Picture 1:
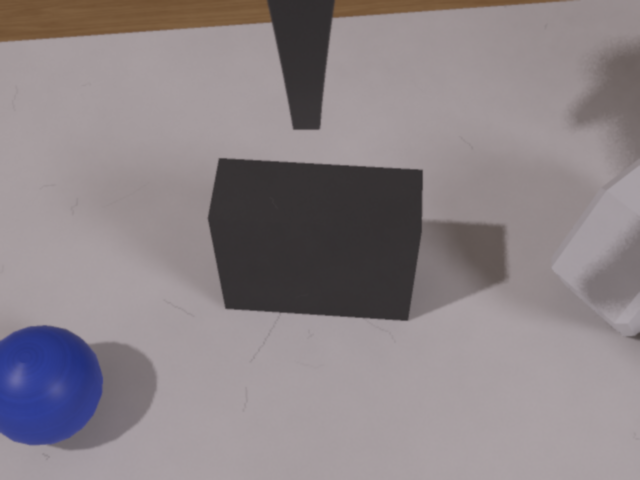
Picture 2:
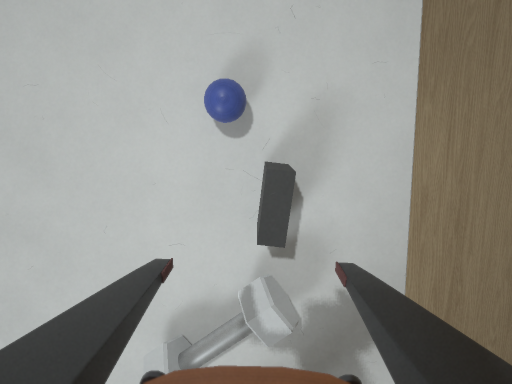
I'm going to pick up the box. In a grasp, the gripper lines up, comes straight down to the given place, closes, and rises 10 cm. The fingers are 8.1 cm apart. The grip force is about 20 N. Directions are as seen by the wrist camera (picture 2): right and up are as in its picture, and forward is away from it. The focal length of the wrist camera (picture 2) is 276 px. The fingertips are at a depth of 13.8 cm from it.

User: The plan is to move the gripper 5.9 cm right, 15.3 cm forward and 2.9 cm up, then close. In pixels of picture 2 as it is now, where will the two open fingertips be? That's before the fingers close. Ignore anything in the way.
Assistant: (272, 197) and (349, 199)

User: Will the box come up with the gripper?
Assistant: No.

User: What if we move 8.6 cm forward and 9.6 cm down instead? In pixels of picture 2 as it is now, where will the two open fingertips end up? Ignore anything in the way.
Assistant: (205, 353) and (304, 355)

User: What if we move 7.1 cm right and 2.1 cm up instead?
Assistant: (315, 220) and (477, 223)

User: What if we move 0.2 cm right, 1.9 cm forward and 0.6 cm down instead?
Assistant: (186, 264) and (328, 267)

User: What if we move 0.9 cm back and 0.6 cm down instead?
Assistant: (167, 280) and (340, 284)

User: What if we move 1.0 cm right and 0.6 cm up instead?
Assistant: (193, 250) and (355, 254)

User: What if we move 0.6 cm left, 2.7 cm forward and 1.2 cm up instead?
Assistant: (176, 231) and (311, 234)
